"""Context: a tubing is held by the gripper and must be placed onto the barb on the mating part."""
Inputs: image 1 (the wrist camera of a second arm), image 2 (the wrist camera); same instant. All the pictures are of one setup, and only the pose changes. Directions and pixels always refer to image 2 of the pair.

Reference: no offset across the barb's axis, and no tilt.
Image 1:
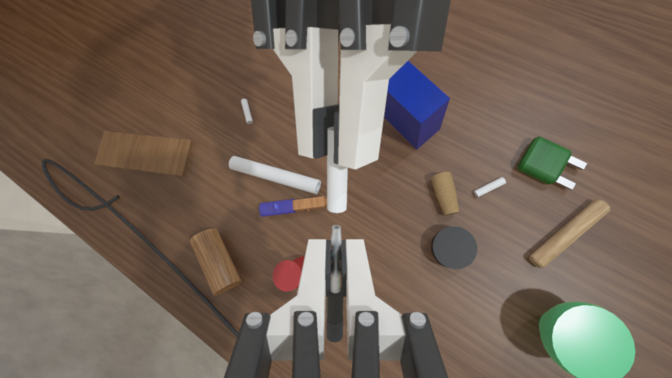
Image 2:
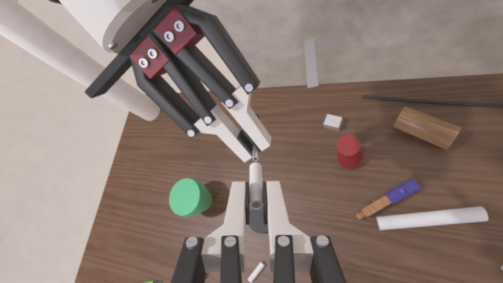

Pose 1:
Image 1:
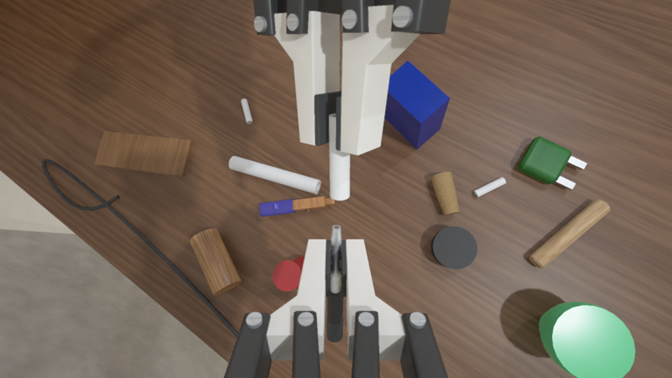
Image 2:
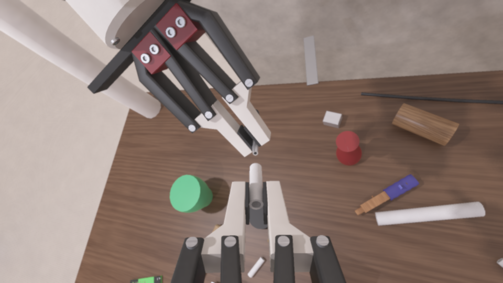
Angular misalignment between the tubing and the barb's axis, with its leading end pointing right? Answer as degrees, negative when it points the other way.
+0.1
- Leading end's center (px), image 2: (255, 167)
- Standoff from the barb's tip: 12 mm

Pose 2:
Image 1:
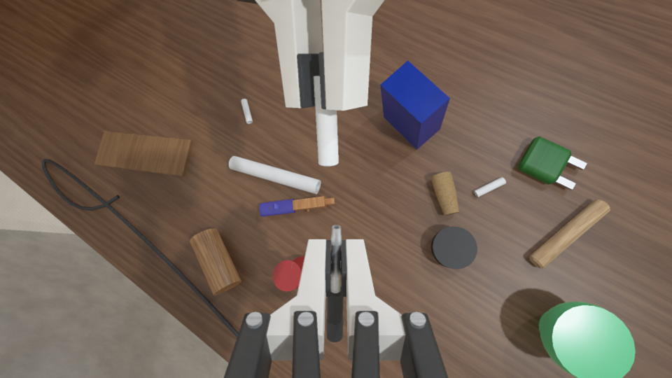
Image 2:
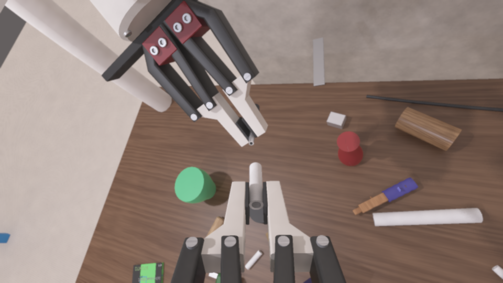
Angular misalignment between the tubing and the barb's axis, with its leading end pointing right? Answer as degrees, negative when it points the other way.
-3.6
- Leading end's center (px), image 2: (255, 166)
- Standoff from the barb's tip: 24 mm

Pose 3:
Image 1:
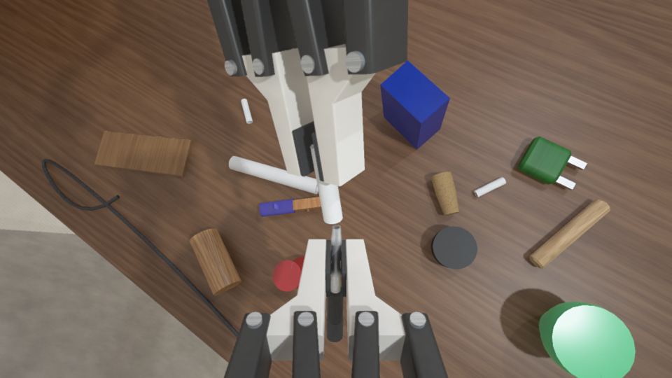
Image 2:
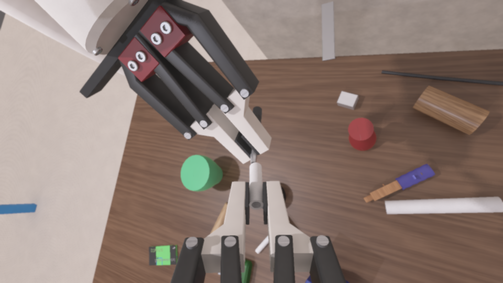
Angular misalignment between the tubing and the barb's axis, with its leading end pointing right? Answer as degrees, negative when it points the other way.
-3.0
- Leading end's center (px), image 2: (255, 166)
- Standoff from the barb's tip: 3 mm

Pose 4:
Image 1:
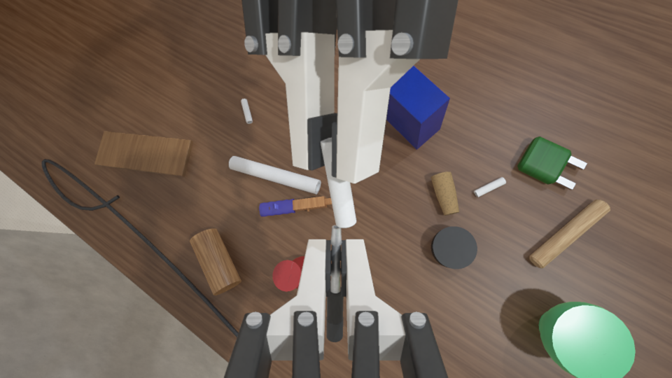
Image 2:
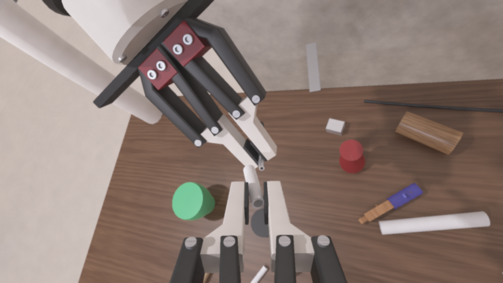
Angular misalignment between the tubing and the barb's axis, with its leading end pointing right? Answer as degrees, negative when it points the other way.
-9.4
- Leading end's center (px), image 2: (249, 169)
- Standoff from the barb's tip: 6 mm

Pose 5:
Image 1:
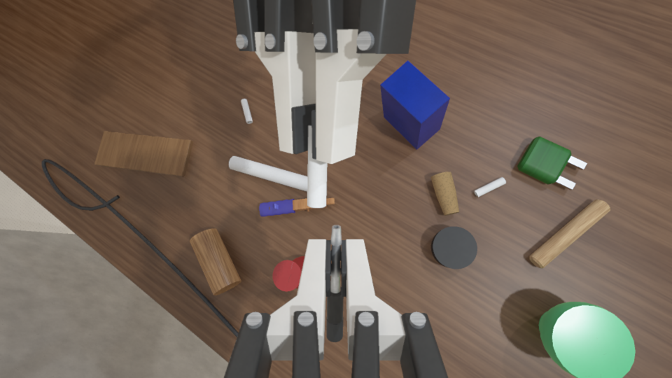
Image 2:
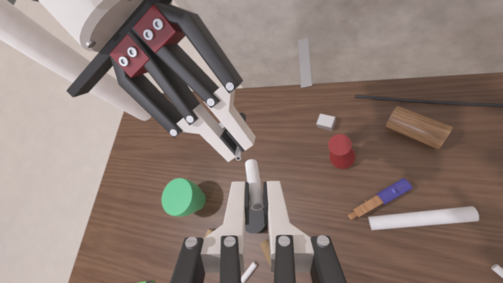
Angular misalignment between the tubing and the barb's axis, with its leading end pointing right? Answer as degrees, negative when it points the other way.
-6.8
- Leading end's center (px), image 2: (251, 163)
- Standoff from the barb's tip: 7 mm
